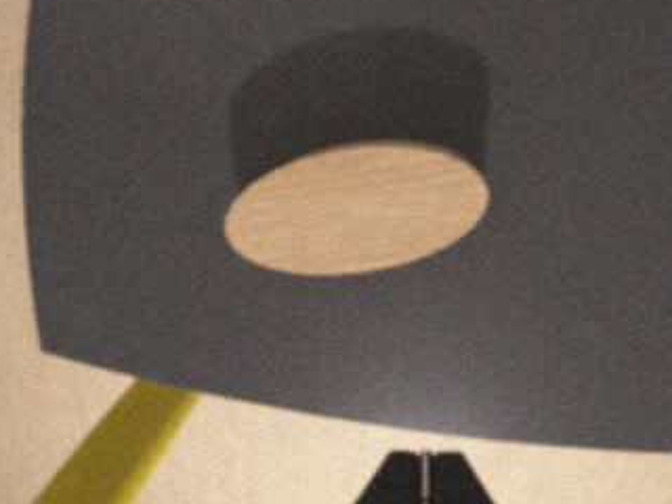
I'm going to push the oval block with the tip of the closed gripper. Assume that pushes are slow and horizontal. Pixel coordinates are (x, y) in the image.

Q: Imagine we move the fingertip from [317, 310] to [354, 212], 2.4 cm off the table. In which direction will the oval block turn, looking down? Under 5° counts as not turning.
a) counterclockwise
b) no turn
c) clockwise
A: b
